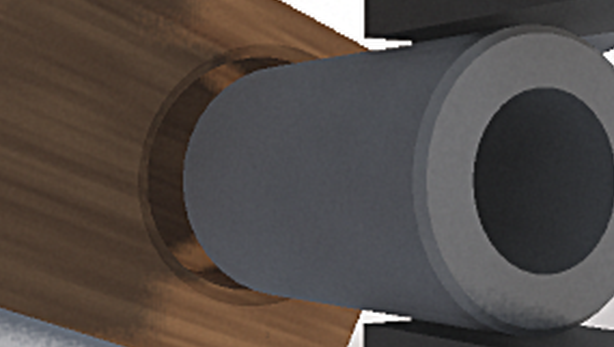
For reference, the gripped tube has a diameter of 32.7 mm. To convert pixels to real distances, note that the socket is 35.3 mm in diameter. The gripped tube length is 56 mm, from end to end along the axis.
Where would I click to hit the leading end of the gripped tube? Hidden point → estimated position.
[291, 180]
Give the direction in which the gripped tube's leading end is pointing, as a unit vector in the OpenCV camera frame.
[-0.59, 0.00, 0.81]
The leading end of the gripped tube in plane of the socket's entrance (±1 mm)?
No
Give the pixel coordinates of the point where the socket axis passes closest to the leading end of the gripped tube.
[292, 184]
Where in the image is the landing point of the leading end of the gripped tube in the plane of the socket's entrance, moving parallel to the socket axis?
[265, 173]
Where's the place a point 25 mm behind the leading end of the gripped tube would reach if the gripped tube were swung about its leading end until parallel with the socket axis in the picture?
[382, 207]
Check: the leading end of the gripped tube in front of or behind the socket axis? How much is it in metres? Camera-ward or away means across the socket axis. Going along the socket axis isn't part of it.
0.0004 m in front
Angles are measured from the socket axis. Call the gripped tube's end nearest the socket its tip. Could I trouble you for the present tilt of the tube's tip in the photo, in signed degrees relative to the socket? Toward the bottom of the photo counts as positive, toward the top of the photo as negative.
+8°
